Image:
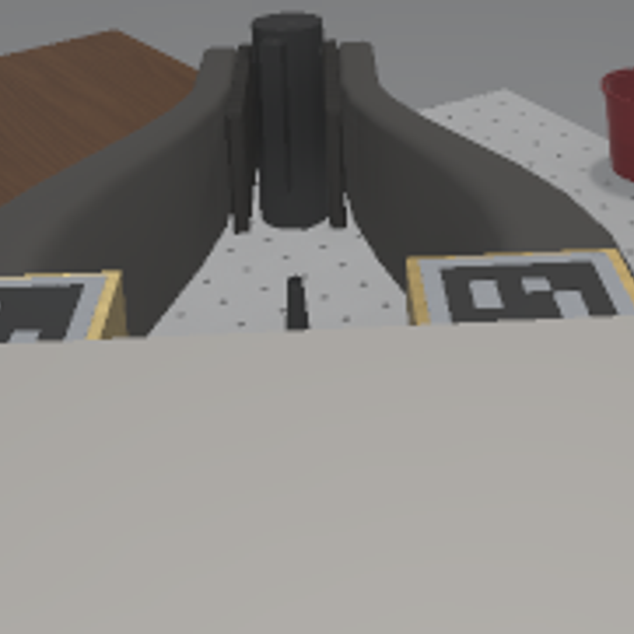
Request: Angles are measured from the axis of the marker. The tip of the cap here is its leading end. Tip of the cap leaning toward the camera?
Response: Yes
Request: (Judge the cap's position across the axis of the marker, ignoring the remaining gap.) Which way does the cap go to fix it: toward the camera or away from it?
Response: Toward the camera, 6 mm.
